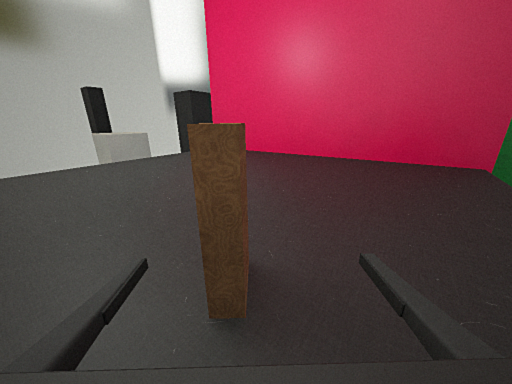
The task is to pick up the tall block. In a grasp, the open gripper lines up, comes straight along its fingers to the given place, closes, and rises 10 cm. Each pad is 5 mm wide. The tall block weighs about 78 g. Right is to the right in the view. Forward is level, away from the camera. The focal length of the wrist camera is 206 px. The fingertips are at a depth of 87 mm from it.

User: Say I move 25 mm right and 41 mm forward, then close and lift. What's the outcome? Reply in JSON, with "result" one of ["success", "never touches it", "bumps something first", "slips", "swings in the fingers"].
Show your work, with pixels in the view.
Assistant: Open fingertips: (221, 218) and (368, 216)
Their height above the table: 55 mm
Way in: a finger hits the tall block at (216, 241).
Answer: {"result": "bumps something first"}
